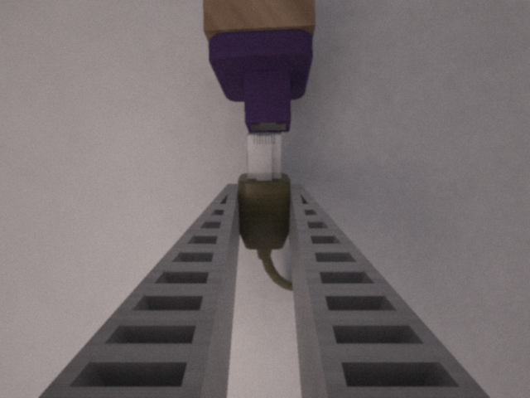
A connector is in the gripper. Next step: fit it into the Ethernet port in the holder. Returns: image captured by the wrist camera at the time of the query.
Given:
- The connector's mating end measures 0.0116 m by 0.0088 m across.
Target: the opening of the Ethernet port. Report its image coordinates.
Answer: [268, 127]

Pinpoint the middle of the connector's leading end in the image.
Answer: [264, 133]

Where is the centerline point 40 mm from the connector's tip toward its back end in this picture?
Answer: [264, 240]

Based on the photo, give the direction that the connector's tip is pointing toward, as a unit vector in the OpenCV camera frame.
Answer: [0.00, -0.94, -0.34]

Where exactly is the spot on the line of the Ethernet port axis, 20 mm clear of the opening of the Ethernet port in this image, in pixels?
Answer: [269, 185]

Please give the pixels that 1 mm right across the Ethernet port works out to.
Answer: 2.9

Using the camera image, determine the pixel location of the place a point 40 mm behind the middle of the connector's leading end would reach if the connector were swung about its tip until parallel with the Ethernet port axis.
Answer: [266, 253]

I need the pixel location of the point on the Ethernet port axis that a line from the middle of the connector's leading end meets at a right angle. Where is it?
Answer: [268, 135]

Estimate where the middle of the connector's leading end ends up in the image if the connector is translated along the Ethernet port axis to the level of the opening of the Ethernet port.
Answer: [264, 125]

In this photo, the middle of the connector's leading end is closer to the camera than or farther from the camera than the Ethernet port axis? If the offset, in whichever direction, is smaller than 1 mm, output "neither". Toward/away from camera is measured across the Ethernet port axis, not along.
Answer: closer

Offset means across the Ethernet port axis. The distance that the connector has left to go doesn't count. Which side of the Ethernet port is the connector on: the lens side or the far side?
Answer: the lens side

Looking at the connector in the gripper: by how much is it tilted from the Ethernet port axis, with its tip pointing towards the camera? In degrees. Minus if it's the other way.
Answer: +21.4

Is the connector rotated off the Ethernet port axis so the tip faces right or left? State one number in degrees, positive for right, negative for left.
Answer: +1.4

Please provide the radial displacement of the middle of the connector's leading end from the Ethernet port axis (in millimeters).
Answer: 2.6 mm
